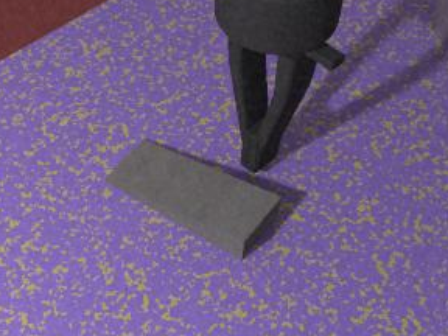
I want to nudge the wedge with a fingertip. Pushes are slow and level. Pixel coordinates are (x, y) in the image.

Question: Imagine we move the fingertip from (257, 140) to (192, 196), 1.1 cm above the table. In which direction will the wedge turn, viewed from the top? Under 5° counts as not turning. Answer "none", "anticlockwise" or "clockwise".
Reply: anticlockwise
